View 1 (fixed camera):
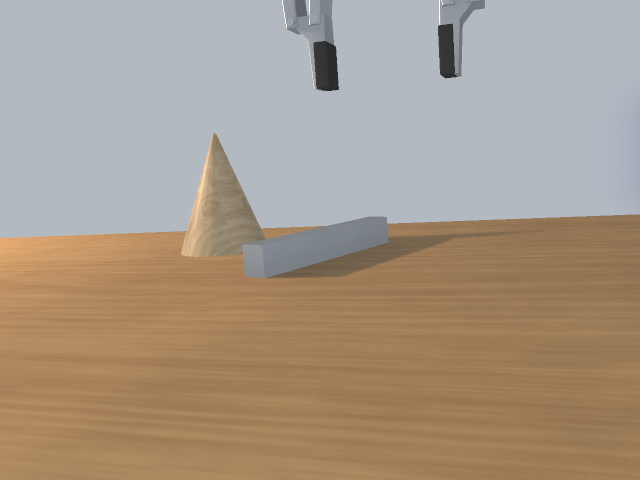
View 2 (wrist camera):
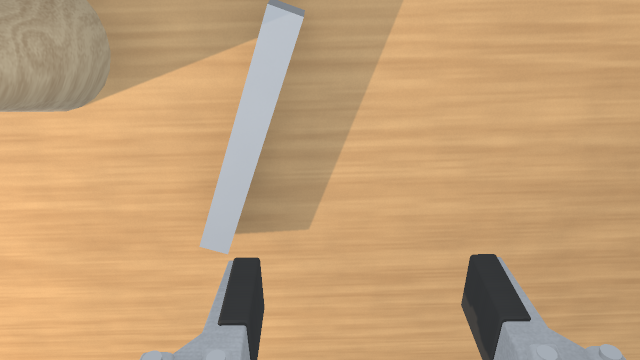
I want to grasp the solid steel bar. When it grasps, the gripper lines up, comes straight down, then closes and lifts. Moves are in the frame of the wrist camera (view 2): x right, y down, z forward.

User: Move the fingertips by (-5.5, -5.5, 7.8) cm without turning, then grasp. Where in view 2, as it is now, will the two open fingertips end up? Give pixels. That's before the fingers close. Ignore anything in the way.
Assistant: (170, 137) and (303, 136)

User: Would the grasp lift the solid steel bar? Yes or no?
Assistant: Yes

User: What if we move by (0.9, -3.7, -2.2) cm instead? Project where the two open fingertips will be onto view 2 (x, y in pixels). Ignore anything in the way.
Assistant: (283, 169) and (522, 166)

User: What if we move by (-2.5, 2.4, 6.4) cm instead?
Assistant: (226, 303) and (367, 301)

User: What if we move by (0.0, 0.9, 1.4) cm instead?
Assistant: (267, 299) and (452, 296)

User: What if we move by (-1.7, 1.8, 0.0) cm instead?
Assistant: (210, 337) and (413, 334)
